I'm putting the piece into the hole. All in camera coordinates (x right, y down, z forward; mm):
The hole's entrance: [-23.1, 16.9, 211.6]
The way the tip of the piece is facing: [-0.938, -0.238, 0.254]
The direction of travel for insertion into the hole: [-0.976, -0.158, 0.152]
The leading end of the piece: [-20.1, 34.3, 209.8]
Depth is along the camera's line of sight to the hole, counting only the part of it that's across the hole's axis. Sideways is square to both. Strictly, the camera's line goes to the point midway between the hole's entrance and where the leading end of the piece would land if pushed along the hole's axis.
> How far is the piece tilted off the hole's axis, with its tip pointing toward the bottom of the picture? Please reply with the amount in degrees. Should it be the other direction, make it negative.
-6
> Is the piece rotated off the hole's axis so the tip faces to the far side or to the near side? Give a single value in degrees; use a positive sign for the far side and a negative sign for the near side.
5
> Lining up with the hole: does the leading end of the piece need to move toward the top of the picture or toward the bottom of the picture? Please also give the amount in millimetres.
16.7 mm up
